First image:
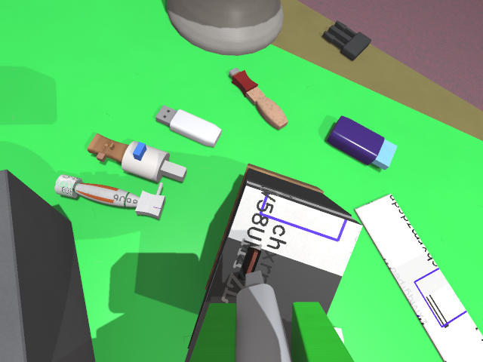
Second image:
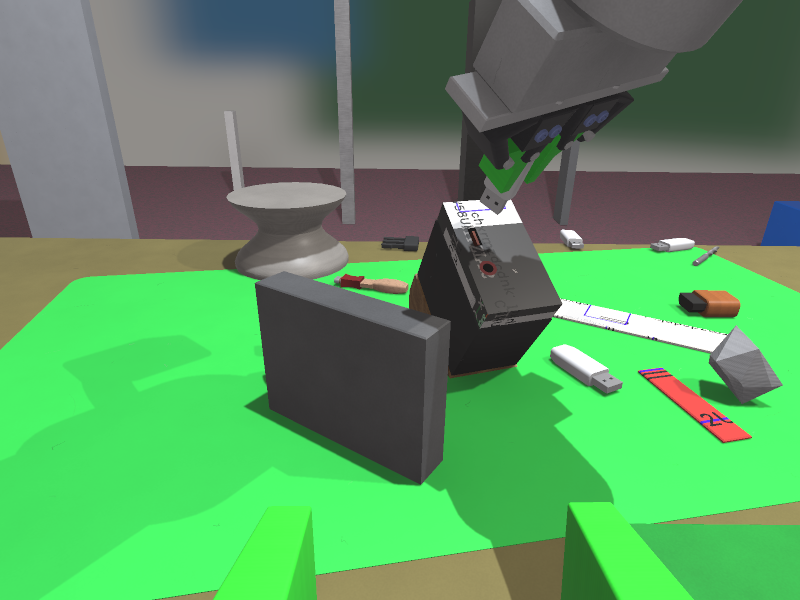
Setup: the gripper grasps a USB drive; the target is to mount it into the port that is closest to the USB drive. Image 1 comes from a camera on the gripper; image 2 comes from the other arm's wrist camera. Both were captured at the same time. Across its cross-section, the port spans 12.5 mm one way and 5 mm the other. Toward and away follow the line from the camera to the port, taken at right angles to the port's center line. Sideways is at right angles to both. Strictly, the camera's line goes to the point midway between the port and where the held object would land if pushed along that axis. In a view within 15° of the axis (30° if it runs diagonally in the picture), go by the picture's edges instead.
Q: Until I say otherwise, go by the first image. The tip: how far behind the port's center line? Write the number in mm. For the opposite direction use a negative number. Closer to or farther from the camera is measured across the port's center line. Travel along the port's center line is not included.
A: -0.8

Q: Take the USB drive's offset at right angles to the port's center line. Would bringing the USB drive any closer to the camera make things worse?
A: Yes

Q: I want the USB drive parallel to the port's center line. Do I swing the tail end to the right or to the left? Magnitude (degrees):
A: Left, 3 degrees

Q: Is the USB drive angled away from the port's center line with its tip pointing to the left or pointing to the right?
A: Left

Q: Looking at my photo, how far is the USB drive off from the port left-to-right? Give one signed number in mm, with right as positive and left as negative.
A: +2.9 mm

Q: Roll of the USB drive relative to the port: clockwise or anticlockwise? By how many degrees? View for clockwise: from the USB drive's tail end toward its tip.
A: Anticlockwise, 34 degrees

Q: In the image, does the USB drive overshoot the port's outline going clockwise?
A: No.

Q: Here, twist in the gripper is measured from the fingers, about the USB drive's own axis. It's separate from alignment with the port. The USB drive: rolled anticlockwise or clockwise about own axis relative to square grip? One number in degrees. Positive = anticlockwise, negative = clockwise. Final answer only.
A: +15
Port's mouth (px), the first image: x=249, y=264
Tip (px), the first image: x=258, y=291
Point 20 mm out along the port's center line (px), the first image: x=248, y=291
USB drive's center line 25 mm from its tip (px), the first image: x=265, y=349
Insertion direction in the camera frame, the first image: [0.04, -0.12, 0.99]
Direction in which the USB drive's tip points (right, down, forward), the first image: [0.00, -0.13, 0.99]
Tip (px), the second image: x=490, y=206
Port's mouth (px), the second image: x=474, y=236
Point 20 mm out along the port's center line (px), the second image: x=486, y=211
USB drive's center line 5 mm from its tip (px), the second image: x=494, y=199
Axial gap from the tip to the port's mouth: 21.4 mm
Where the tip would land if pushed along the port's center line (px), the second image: x=477, y=234
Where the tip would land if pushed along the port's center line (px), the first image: x=257, y=262
